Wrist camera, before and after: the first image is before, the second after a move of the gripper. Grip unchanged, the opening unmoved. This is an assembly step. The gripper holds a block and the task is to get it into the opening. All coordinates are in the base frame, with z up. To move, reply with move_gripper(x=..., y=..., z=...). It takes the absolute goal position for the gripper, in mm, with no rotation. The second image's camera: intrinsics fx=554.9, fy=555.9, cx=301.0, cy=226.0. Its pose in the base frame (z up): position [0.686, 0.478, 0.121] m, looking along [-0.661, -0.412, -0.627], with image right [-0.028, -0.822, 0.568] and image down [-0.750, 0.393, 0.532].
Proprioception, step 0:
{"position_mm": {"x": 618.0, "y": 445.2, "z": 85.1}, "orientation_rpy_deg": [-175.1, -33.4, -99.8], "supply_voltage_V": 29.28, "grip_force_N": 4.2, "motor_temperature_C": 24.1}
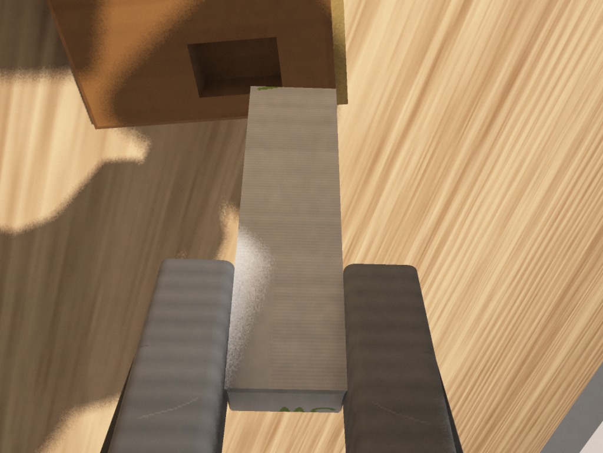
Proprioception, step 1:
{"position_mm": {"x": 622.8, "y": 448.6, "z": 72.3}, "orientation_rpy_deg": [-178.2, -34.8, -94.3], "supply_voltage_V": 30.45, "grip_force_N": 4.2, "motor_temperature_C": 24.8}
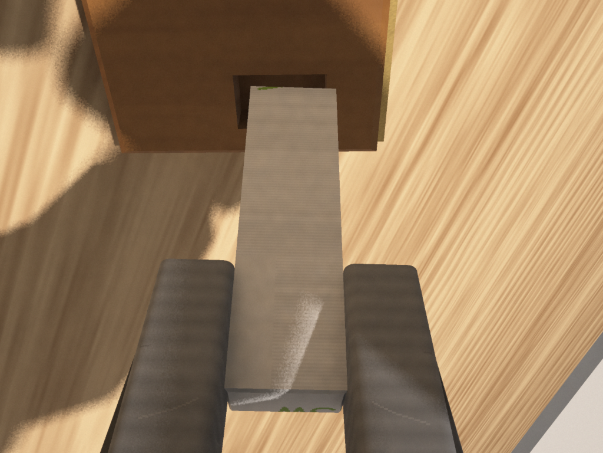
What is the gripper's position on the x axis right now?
622.8

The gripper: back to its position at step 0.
move_gripper(x=618.0, y=445.2, z=85.1)

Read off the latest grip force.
4.2 N
